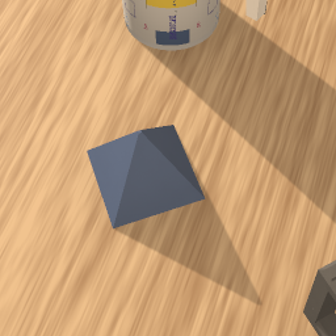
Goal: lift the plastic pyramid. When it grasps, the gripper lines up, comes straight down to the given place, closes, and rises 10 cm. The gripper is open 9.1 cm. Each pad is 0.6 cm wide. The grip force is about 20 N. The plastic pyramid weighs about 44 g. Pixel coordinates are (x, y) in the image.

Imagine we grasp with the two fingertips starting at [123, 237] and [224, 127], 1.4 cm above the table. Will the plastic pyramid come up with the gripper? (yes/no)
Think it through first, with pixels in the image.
Way in: clear.
The fingers overlap it by 0.8 cm from their tips.
They meet a corner or a slope.
That's too steep for friction to hold.
Answer: no
